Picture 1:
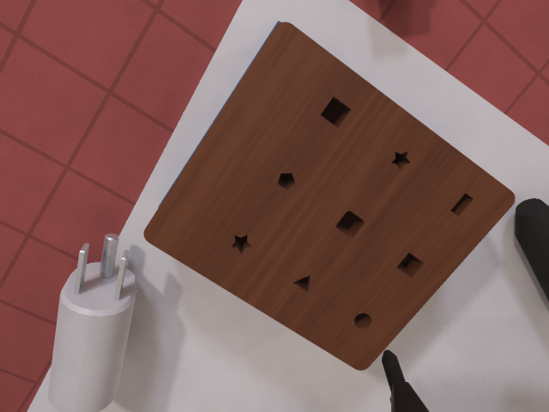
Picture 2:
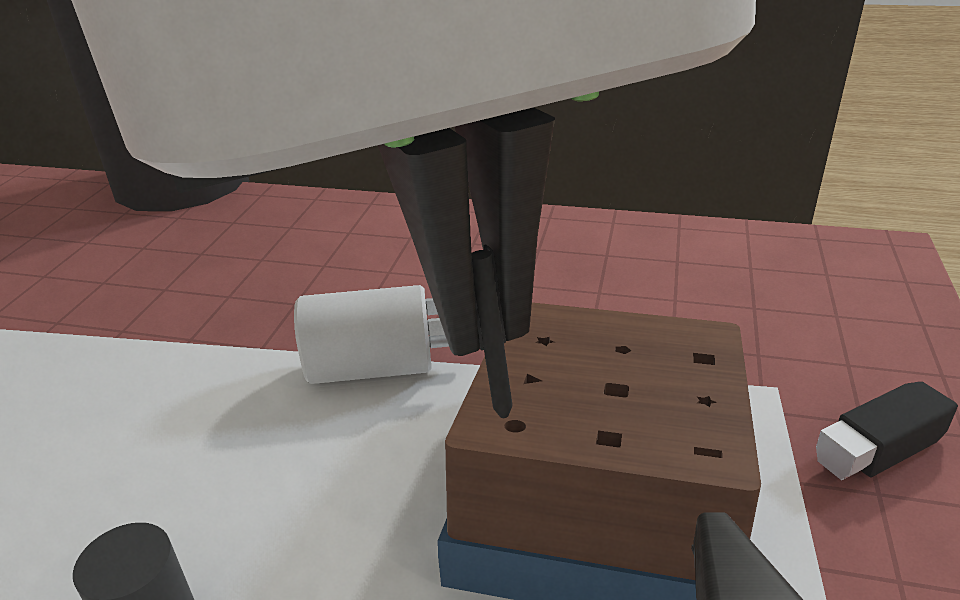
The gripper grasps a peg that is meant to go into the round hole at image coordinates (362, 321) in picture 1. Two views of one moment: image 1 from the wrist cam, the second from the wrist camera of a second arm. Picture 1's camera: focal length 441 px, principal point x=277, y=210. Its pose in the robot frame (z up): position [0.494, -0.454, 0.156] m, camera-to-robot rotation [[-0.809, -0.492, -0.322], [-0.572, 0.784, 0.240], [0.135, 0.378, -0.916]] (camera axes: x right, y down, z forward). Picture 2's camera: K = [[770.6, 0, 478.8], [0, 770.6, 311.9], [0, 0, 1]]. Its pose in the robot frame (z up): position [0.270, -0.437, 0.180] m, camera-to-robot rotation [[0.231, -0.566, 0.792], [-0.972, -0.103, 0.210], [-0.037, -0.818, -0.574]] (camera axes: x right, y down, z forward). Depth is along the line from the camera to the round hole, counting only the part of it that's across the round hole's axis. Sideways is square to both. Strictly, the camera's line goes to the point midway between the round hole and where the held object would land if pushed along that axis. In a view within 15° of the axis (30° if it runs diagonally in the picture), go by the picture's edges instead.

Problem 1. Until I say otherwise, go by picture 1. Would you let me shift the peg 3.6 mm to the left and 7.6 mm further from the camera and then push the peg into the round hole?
Not yet. That move goes the wrong way. Tilt the peg's tail end 3 deg to the right and 8 deg nearer to the camera, pivoting on its tip. Shift the peg 3.6 mm to the left and 7.6 mm nearer to the camera. Then push it straight in.
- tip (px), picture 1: x=387, y=352
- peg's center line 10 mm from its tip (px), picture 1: x=395, y=378
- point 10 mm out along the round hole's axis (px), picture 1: x=369, y=339
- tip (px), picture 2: x=504, y=415
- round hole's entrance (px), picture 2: x=515, y=426
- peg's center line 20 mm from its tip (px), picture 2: x=493, y=344
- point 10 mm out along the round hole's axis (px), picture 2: x=515, y=392
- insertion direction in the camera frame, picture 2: [0.00, 0.90, 0.44]
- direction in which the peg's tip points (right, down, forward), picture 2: [0.13, 0.86, 0.49]
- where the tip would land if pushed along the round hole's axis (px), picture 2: x=503, y=444
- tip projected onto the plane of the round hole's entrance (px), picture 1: x=380, y=336

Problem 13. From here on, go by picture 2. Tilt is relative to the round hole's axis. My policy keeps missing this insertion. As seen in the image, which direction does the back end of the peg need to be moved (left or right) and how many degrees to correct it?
Right, 8 degrees

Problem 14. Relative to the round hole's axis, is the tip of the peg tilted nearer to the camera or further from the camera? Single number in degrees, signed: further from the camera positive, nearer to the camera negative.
+4
